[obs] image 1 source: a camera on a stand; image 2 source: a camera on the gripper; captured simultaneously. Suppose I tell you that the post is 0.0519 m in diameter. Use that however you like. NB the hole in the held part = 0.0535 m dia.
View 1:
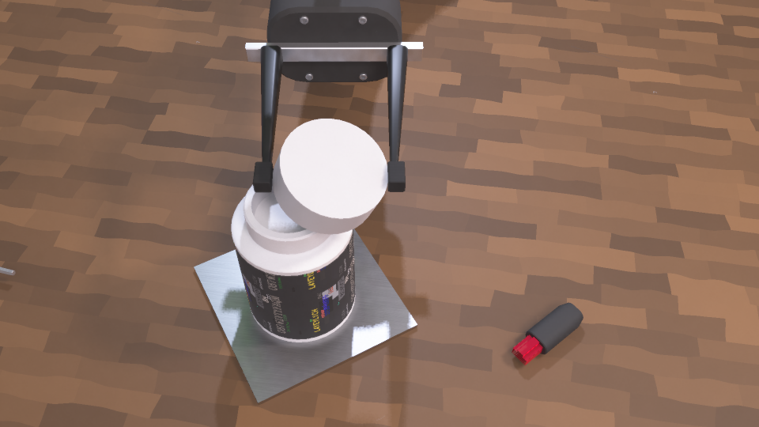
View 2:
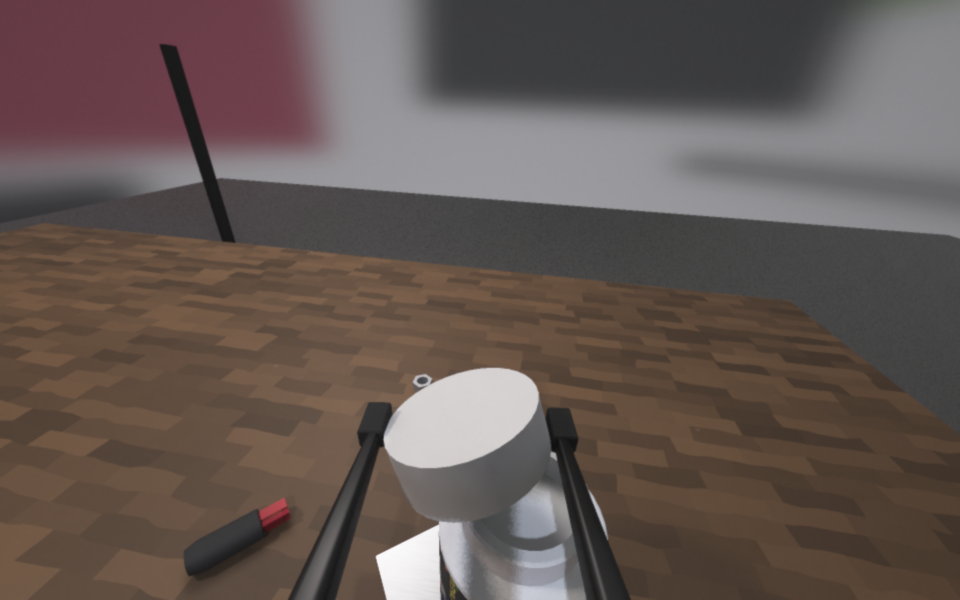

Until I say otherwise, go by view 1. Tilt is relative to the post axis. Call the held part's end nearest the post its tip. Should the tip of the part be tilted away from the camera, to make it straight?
No

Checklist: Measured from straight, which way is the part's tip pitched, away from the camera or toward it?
The tip is pitched 15° away from the camera.

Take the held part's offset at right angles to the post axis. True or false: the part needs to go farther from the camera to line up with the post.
True

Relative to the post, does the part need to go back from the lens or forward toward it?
Back from the lens, 5 mm.

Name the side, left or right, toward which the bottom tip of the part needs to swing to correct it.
right

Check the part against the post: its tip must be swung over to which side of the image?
Right
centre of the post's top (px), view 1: (289, 202)
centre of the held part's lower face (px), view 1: (325, 185)
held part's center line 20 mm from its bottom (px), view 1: (334, 168)
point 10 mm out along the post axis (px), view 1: (288, 191)
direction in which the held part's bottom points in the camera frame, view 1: [-0.31, 0.40, 0.86]
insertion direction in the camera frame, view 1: [-0.01, 0.61, 0.79]
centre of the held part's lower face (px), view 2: (476, 455)
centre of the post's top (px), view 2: (526, 492)
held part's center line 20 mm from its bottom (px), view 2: (461, 410)
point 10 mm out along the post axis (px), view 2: (529, 476)
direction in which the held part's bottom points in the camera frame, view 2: [0.26, 0.93, 0.26]
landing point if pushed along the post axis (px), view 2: (474, 485)
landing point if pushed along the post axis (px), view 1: (326, 205)
